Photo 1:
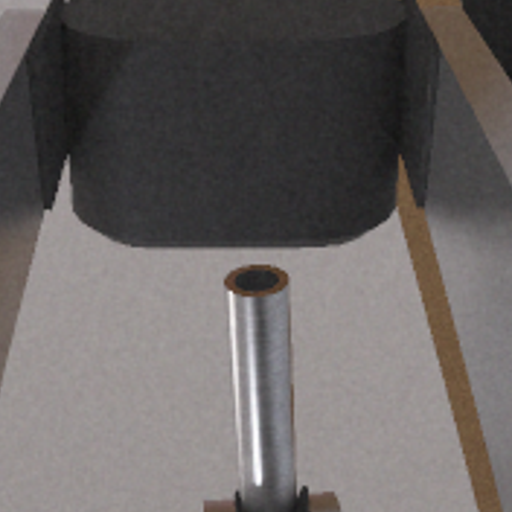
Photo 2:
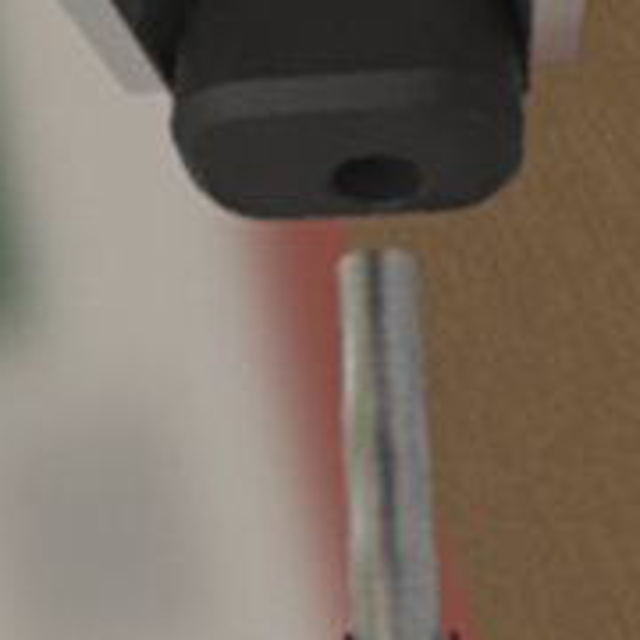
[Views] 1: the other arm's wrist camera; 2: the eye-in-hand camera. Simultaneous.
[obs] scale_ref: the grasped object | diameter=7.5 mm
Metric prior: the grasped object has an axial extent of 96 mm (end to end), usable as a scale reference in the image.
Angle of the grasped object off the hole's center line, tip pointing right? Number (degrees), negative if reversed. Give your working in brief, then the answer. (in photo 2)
Tip at (376, 268)
30 mm back along its center line: (393, 581)
If it were straight, that would be at (377, 584)
The difference has a component of 15.6 px right
At about 11.82 px/mm, that's 15.6 / 11.82 = 1.3 mm
Its tail end leans asin(1.3 / 30) = 2° that way, so its tip points left
Final answer: -2
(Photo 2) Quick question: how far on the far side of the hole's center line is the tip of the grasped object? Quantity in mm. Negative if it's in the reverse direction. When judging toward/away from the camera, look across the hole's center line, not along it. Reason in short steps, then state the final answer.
Photo 2: tip at (376, 268), hole at (377, 183)
Photo 1: tip at (256, 280), hole at (255, 189)
Let g be the gap along the axis, d the offset away from photo 2's camera, and s the offset to the right in photo 2
s ≈ -0.2 mm
In photo 2 it looks 8.0 mm out along the axis: 0.85 g + 0.52 d = 8.0
In photo 1 it looks 10.8 mm out along the axis: 0.88 g - 0.46 d - 0.05 s = 10.8
Solving: g = 10.9 mm, d = -2.5 mm
Final answer: -2.5
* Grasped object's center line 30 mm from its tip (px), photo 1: (266, 465)
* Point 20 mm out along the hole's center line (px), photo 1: (255, 329)
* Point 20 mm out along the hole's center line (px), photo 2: (378, 368)
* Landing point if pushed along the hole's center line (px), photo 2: (376, 169)
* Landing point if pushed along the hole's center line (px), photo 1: (256, 200)
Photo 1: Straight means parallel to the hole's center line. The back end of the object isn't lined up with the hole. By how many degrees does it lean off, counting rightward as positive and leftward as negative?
+3°
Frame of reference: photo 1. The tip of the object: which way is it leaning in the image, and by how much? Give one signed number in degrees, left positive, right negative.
3°
